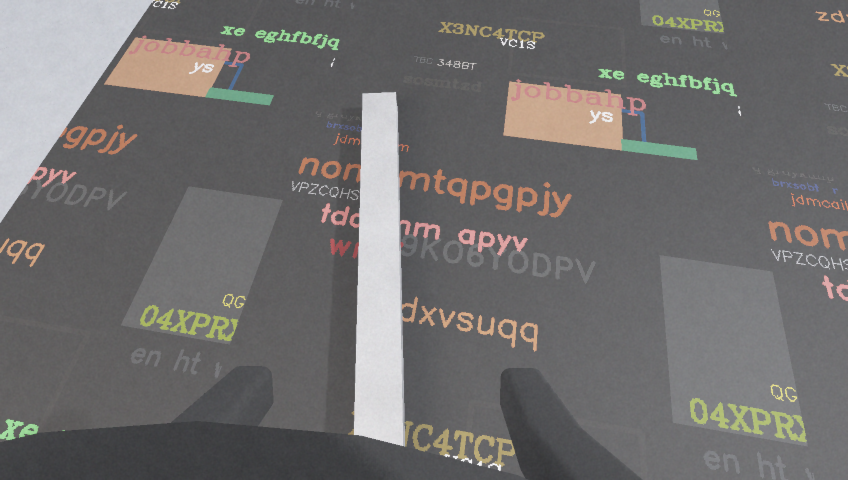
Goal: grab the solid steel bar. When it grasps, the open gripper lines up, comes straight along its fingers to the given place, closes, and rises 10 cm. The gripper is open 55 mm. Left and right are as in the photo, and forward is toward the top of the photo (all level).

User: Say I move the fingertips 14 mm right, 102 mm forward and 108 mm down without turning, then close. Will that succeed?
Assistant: No

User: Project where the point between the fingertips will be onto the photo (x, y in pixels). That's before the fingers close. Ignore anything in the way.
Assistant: [433, 225]

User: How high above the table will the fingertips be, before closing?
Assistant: 12 mm
